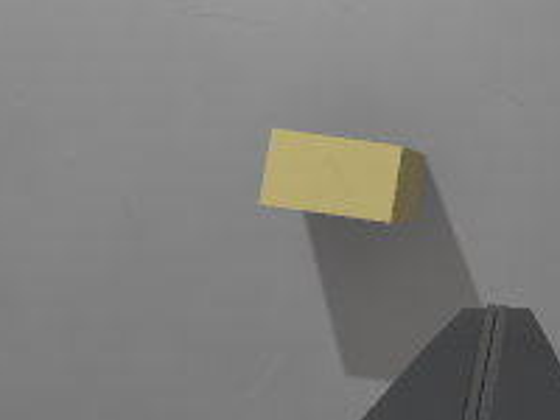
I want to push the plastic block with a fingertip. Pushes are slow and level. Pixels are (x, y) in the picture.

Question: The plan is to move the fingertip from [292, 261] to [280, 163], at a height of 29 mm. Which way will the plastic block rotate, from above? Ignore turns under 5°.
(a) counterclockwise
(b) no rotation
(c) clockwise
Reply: c
